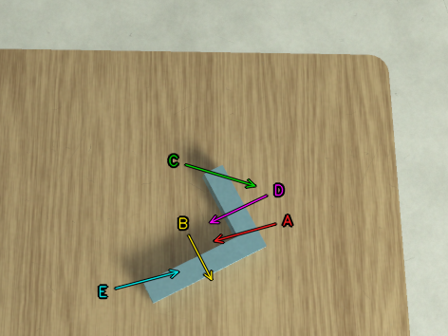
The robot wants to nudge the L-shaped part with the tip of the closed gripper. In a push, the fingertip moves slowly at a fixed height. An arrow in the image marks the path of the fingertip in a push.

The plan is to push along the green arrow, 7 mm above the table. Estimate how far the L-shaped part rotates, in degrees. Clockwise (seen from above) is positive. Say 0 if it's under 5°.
34
